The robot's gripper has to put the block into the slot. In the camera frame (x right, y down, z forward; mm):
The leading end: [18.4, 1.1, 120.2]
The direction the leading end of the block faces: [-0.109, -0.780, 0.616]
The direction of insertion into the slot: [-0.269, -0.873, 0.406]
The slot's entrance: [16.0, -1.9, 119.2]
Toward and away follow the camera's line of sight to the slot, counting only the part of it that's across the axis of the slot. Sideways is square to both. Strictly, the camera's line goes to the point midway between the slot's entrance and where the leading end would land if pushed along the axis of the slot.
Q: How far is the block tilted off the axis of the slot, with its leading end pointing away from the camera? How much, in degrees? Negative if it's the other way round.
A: 15

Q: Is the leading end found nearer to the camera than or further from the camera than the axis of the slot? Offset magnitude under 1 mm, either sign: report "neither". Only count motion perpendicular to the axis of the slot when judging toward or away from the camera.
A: Further

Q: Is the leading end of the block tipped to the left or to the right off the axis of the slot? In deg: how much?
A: Right, 5 degrees

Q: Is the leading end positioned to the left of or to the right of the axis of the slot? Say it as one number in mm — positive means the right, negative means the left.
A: 1.1
